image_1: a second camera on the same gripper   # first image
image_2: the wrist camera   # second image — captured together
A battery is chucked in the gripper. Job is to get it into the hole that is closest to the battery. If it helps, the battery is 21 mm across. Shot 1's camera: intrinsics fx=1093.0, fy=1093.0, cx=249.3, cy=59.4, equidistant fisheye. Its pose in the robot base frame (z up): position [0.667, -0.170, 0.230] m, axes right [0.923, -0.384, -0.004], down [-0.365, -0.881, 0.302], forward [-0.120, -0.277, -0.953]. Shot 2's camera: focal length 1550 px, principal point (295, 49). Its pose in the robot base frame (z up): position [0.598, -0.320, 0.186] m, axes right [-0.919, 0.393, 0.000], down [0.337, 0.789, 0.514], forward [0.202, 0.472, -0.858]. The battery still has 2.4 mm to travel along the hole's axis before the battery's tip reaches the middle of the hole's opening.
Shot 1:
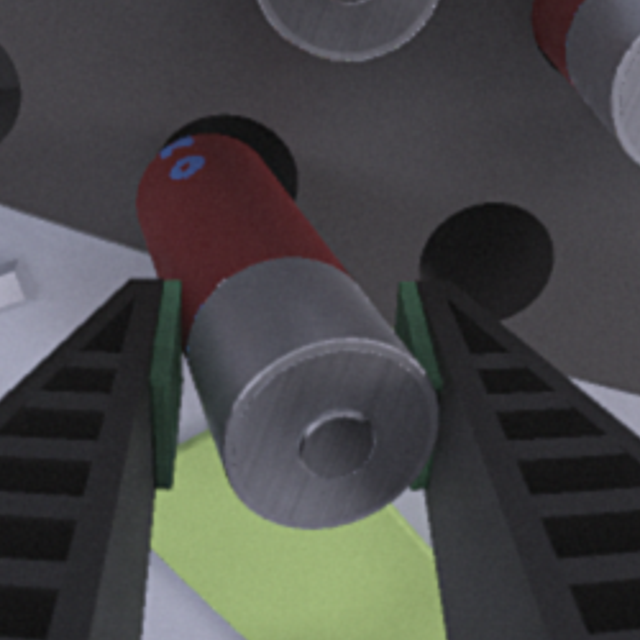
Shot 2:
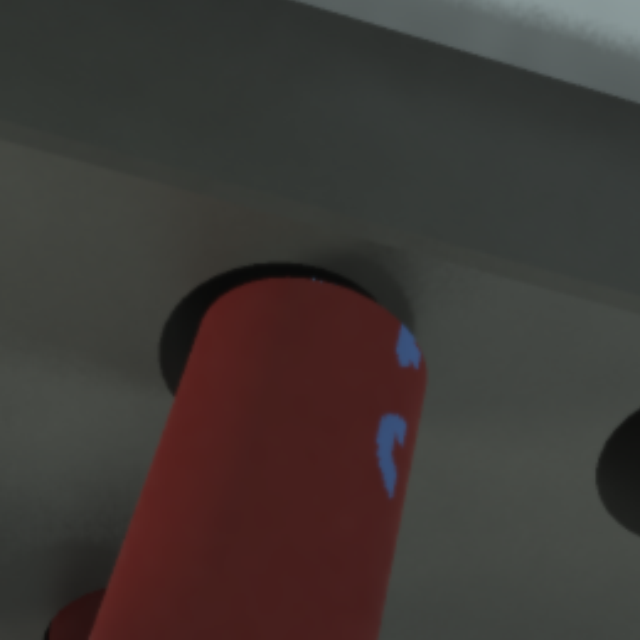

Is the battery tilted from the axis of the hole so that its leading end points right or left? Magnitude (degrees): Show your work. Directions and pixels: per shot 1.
Leading end at (205, 200)
50 mm back along its center line: (283, 347)
If it were straight, that would be at (186, 391)
The difference has a component of 93.0 px right
At about 9.2 px/mm, that's 93.0 / 9.2 = 10.1 mm
Its back end leans asin(10.1 / 50) = 12° that way, so its leading end points left
=> left, 12°
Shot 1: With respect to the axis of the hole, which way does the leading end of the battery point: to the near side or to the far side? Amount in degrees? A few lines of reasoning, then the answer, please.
Leading end at (205, 200)
50 mm back along its center line: (283, 347)
If it were straight, that would be at (186, 391)
The difference has a component of 44.2 px to the near side
At about 7.55 px/mm, that's 44.2 / 7.55 = 5.9 mm
Its back end leans asin(5.9 / 50) = 7° that way, so its leading end points to the far side
=> far side, 7°
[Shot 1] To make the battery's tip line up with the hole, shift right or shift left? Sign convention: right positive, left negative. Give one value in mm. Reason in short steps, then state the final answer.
Leading end at (205, 200), hole at (225, 182)
Gap along the axis ≈ 2.4 mm
Pushed straight in, it lands at (205, 193)
Its miss has a component of 18.6 px left
Scale that way ≈ 6.58 px/mm
Offset = 18.6 / 6.58 = 2.8 mm
=> 2.8
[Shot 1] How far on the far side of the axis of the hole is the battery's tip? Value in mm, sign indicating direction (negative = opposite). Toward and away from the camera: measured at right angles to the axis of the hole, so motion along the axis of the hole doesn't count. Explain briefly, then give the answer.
Shot 1: leading end at (205, 200), hole at (225, 182)
Shot 2: leading end at (312, 359), hole at (279, 357)
Let g be the gap along the axis, d the offset away from shot 1's camera, and s the offset to the right in shot 1
s ≈ -2.8 mm
In shot 1 it looks 2.8 mm out along the axis: 0.41 g + 0.91 d + 0.02 s = 2.8
In shot 2 it looks 0.1 mm out along the axis: 0.67 g - 0.74 d - 0.04 s = 0.1
Solving: g = 2.3 mm, d = 2.1 mm
=> 2.1
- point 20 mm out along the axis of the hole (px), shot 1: (221, 242)
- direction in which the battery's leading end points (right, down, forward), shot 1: [-0.21, -0.20, 0.96]
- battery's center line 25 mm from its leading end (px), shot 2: (247, 599)
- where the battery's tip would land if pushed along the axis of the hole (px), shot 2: (312, 341)
